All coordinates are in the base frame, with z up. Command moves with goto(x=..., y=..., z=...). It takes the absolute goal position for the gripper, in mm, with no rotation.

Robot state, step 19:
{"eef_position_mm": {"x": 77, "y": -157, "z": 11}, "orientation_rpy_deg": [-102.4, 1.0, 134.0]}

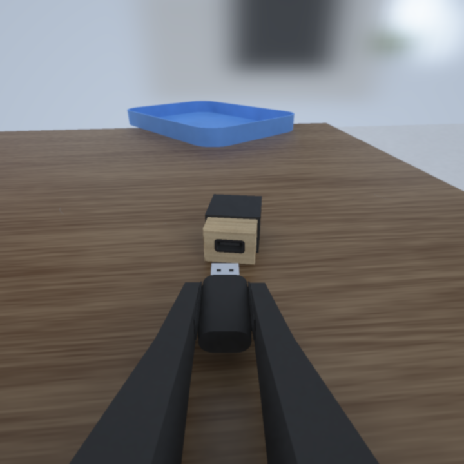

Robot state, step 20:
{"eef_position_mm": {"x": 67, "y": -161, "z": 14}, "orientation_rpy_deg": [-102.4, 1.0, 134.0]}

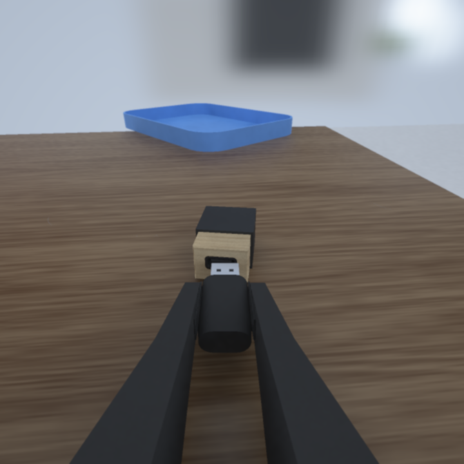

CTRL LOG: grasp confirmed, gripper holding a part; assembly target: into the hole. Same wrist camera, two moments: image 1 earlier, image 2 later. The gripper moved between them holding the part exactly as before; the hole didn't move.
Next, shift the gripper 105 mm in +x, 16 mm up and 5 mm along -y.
goto(x=172, y=-166, z=30)
